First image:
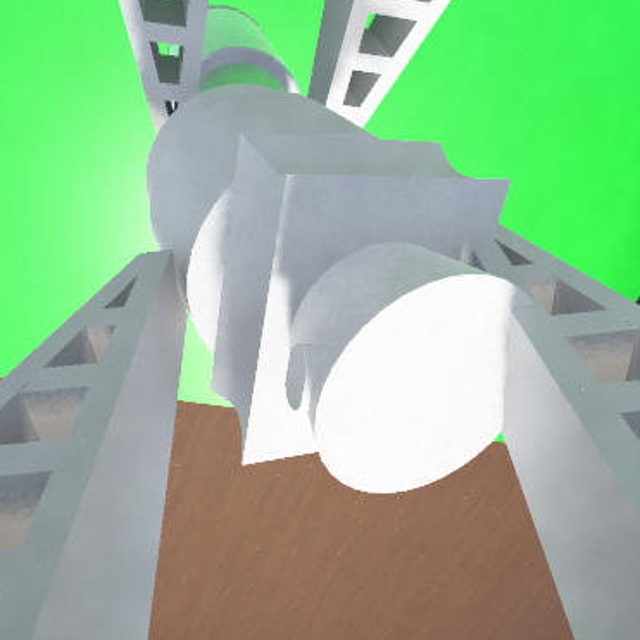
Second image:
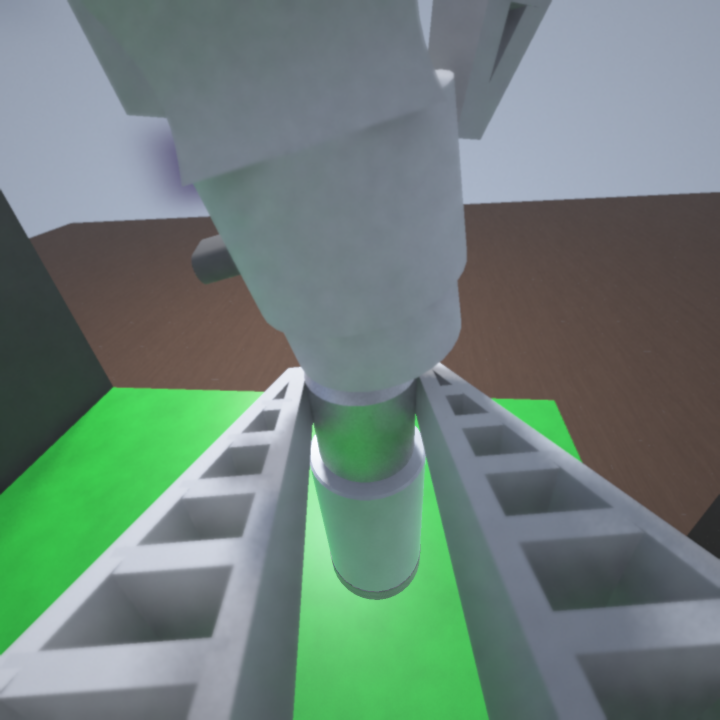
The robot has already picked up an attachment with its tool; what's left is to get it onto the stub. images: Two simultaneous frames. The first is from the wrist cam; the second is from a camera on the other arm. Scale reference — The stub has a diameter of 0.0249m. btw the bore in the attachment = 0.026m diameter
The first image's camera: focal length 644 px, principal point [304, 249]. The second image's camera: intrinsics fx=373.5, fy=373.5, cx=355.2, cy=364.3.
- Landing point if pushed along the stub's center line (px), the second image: [377, 355]
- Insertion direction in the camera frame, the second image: [0.07, 0.79, 0.61]

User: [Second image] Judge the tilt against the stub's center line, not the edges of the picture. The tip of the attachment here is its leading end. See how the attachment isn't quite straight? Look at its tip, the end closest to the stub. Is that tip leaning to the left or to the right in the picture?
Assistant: Right
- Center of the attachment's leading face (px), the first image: [237, 174]
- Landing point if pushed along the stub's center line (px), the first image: [233, 162]
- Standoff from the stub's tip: 6 mm

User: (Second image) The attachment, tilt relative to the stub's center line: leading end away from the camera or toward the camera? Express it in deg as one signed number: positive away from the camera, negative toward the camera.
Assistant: 4.7

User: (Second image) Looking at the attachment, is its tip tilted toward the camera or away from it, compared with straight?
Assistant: away
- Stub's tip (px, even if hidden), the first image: [254, 159]
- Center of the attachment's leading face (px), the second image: [376, 331]
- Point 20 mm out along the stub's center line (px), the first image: [269, 202]
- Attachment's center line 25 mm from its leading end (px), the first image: [285, 227]
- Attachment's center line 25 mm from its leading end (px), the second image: [342, 215]

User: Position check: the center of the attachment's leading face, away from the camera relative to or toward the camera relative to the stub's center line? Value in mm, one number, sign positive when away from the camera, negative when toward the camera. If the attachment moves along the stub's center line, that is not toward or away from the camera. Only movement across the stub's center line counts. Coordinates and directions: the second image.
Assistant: 1
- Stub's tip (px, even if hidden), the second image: [359, 359]
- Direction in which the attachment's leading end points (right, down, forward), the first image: [-0.39, -0.43, 0.82]
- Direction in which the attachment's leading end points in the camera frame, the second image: [0.26, 0.71, 0.65]

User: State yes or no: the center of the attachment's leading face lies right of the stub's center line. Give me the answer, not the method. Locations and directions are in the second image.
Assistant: Yes

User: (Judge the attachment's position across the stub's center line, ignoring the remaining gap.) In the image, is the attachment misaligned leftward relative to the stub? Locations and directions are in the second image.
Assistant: No
